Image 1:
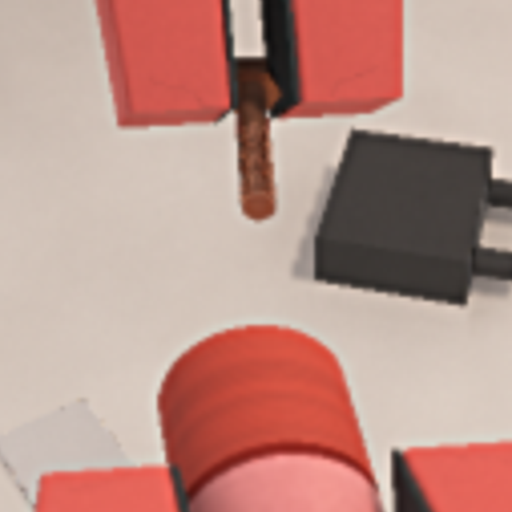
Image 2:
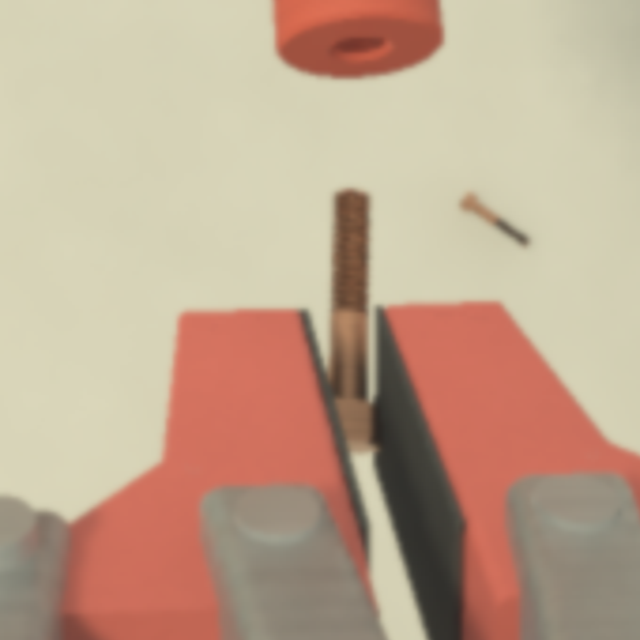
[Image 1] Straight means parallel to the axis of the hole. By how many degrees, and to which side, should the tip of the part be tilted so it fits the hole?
7° to the right
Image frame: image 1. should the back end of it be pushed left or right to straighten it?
left
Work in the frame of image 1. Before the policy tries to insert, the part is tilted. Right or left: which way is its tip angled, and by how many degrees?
Left, 7 degrees
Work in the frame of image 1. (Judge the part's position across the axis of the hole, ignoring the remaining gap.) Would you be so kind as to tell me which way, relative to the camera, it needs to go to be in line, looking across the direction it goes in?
Away from the camera
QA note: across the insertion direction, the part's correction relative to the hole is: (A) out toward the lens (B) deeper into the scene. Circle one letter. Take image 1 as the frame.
B
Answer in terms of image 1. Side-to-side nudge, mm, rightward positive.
-4.1 mm
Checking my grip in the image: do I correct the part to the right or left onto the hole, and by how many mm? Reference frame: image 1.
Left, 4.1 mm
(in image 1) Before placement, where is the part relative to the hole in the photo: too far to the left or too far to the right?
It's too far to the right.
